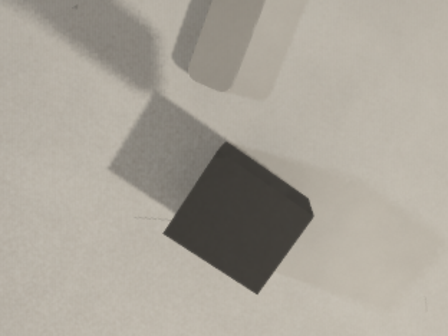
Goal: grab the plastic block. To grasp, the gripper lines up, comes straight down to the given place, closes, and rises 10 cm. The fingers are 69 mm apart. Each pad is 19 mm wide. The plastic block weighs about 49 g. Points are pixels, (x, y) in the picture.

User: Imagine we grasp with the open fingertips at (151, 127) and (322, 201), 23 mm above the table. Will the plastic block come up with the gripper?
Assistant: Yes
